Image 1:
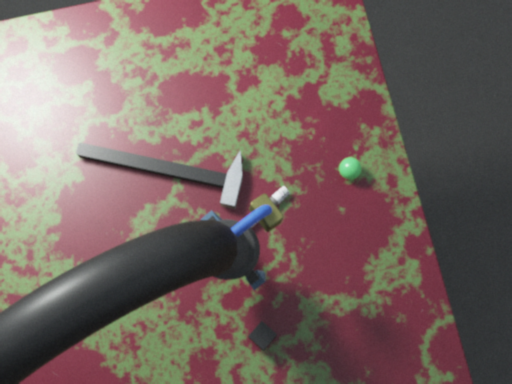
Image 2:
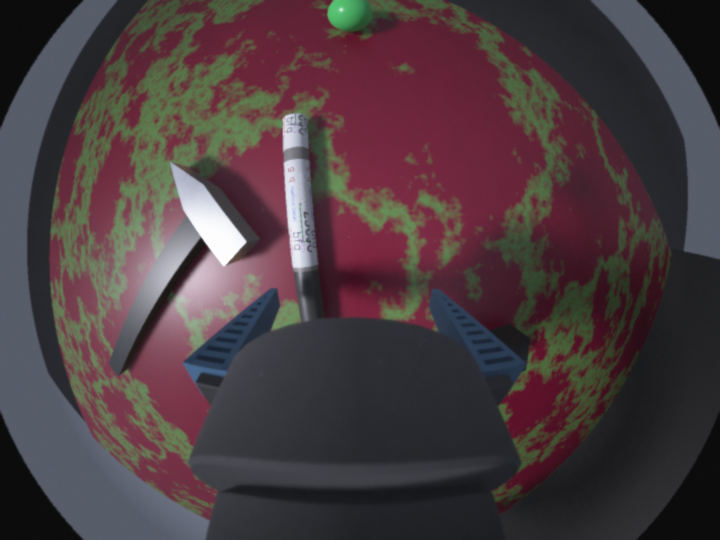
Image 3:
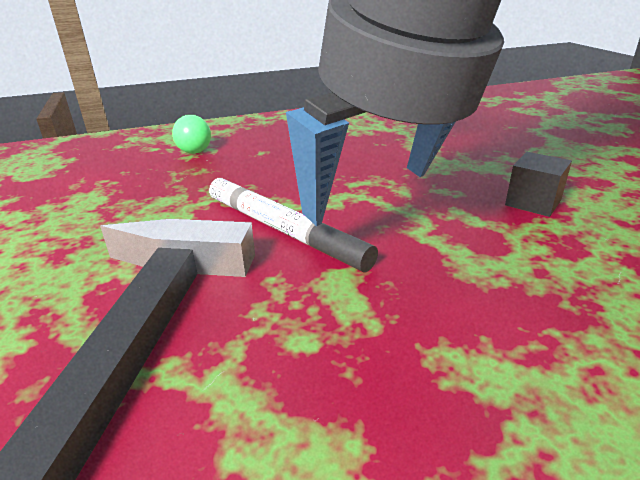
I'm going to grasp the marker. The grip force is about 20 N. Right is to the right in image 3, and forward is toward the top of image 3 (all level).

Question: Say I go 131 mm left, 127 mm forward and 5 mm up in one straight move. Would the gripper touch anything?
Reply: No
